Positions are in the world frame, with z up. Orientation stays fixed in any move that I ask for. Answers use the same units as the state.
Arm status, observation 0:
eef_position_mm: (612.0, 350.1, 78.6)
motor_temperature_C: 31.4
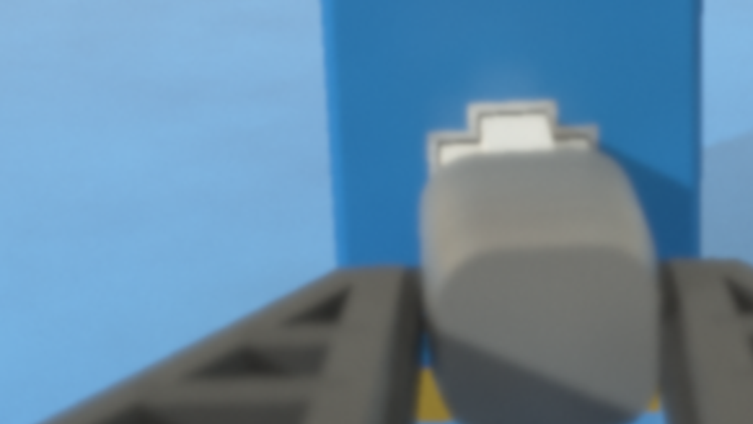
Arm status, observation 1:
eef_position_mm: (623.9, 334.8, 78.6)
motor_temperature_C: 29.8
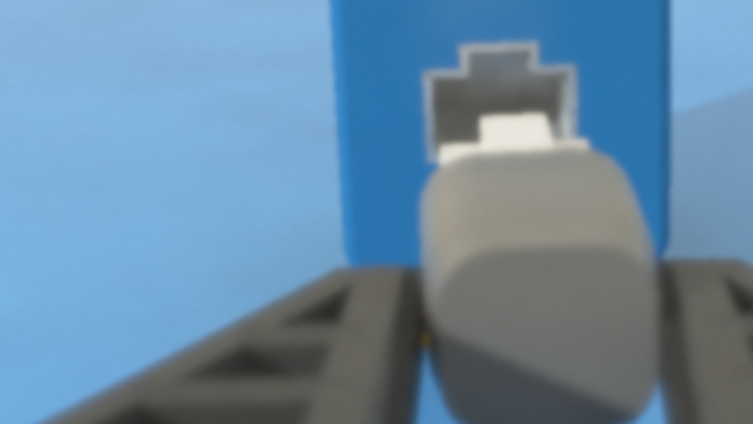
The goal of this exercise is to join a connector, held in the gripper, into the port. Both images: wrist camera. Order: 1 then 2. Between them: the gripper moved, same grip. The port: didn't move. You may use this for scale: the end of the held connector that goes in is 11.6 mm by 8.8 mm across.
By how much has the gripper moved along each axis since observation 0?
(11.9, -15.3, 0.0)
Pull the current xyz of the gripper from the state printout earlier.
(623.9, 334.8, 78.6)
